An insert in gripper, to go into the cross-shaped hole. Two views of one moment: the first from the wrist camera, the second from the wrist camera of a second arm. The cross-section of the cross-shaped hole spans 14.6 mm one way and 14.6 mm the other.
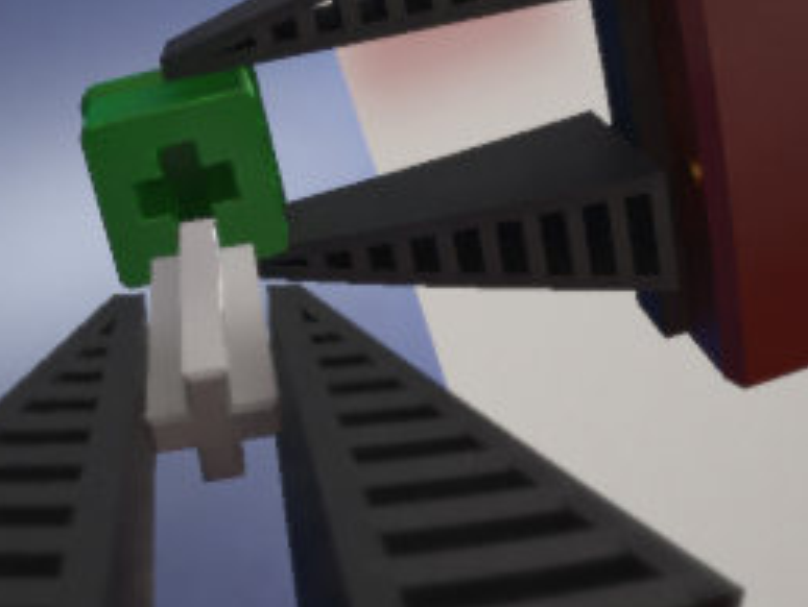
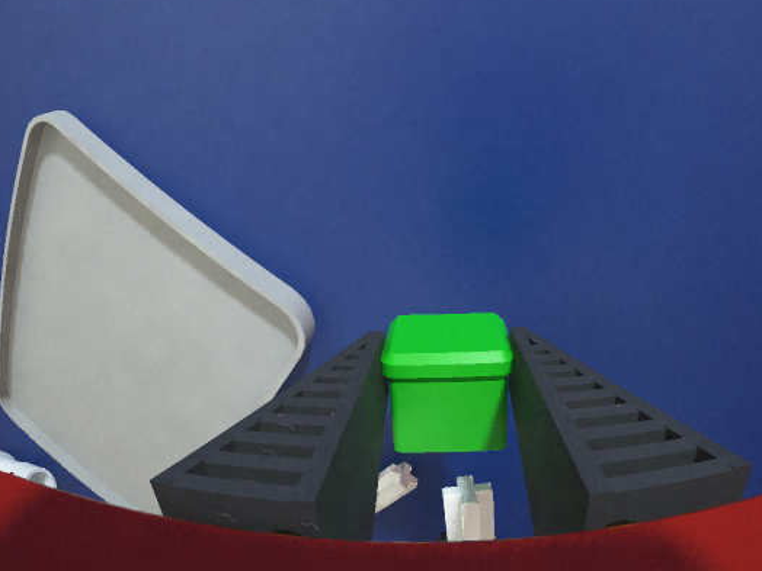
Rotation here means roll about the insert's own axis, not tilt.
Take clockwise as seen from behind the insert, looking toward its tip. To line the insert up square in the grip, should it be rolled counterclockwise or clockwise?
Clockwise
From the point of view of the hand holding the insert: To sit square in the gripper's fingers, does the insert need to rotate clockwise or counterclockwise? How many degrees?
6° clockwise
